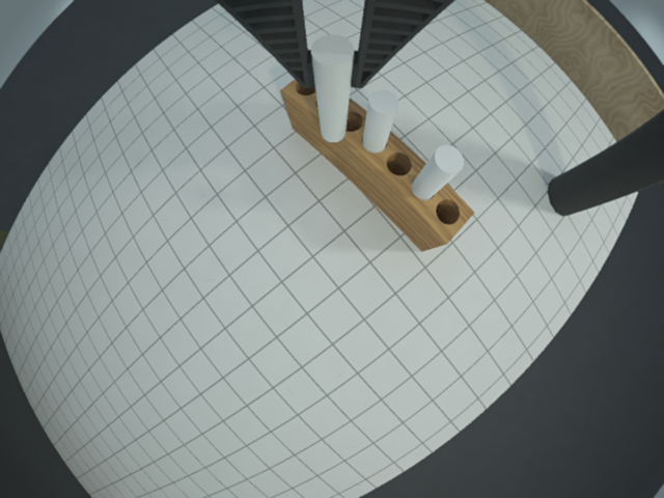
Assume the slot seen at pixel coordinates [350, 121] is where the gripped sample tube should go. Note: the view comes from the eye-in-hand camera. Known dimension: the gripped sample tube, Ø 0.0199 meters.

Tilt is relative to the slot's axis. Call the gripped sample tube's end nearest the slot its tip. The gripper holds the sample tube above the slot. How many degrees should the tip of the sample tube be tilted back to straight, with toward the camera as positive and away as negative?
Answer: +7°
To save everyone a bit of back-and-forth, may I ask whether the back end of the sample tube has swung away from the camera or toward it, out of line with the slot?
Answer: Toward
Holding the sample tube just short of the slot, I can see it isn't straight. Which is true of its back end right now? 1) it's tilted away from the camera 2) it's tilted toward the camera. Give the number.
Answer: 2
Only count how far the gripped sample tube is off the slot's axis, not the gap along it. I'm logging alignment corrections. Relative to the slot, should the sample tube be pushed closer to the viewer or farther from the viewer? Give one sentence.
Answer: It should be pushed farther from the viewer.
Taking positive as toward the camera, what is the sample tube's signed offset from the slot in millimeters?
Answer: +15.8 mm
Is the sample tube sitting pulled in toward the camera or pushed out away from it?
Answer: Pulled in toward the camera, 15.8 mm.
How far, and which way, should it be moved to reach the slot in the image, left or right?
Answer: 14.6 mm right
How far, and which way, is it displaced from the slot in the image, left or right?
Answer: 14.6 mm left
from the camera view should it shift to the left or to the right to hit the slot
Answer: to the right
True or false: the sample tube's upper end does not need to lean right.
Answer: true
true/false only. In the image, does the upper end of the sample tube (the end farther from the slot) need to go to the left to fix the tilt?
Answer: true
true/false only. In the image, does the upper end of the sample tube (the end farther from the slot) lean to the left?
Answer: false
